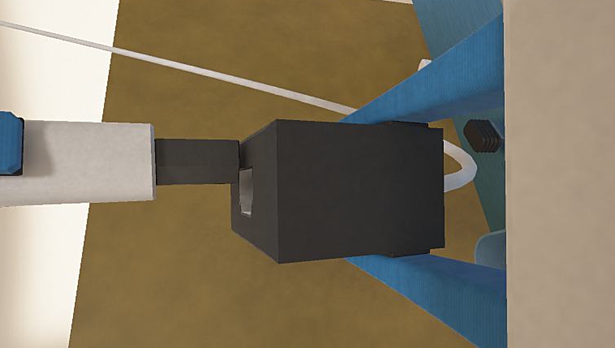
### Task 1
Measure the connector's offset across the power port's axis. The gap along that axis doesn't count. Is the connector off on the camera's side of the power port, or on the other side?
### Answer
the other side
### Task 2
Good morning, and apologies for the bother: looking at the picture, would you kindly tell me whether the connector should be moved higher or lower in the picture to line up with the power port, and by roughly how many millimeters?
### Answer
Lower, by 6 mm
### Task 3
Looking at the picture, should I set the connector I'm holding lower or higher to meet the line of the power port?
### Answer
lower
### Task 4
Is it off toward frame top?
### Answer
Yes
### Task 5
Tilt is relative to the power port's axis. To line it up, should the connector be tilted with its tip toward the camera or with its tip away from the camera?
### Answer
Tilt it 2° with its tip toward the camera.
